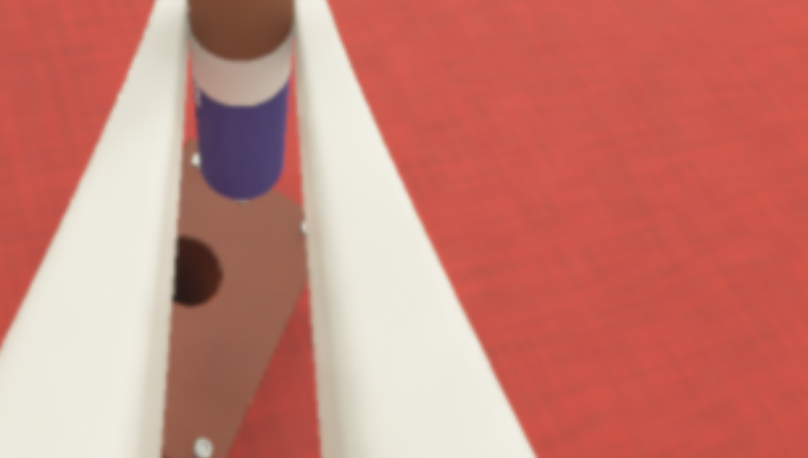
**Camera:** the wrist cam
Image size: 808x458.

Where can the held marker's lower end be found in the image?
(241, 202)
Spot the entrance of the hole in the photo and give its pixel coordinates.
(187, 270)
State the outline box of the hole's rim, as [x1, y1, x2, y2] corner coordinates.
[152, 236, 221, 305]
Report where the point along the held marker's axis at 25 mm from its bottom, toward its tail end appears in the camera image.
(241, 149)
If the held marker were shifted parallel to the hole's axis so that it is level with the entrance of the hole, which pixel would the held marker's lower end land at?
(191, 278)
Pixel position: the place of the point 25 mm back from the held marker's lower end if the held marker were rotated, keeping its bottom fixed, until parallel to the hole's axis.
(281, 142)
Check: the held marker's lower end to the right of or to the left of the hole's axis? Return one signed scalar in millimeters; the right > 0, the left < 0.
1.0
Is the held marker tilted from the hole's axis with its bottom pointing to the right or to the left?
Right
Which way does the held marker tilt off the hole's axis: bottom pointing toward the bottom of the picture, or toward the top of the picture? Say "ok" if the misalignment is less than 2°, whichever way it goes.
Up
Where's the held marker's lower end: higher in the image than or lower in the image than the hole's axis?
Lower
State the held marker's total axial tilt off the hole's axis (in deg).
19
